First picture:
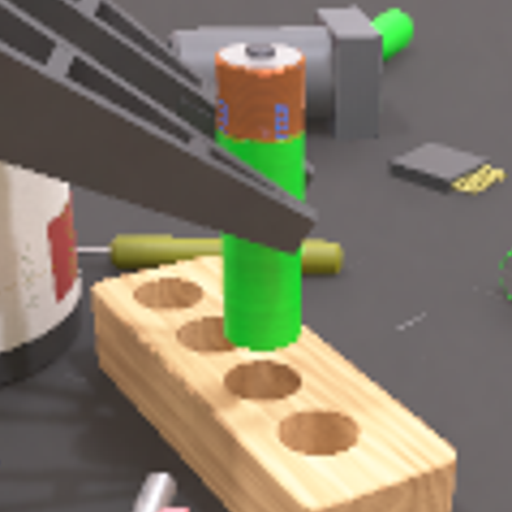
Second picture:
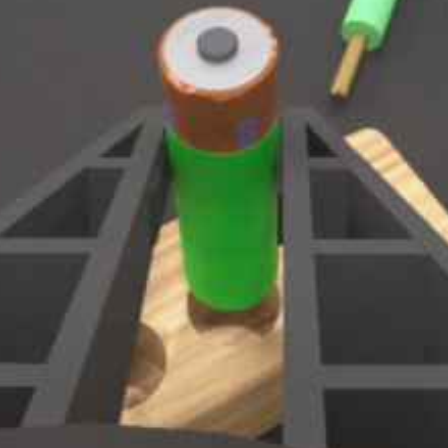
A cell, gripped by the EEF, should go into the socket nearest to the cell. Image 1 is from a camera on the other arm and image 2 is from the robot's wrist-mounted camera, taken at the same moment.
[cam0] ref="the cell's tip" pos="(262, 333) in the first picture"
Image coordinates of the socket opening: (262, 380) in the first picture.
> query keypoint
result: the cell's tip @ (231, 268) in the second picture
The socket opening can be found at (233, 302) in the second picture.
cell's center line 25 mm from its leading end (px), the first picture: (261, 204)
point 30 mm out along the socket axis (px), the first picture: (261, 232)
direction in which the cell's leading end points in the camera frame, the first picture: [-0.04, 0.80, 0.60]
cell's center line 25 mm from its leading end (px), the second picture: (225, 171)
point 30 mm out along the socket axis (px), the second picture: (227, 193)
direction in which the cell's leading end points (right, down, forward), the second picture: [0.00, 0.71, 0.71]
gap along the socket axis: 10 mm
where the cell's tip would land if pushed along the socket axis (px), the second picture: (233, 302)
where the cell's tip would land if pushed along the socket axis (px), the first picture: (262, 380)
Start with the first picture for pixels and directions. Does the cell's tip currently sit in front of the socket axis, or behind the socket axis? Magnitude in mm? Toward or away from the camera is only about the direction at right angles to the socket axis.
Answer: 0 mm
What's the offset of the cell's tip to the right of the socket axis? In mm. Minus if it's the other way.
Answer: 0
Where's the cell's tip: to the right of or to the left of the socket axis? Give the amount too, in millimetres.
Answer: 0 mm
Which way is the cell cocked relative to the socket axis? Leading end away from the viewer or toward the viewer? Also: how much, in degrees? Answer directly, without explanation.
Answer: 0°
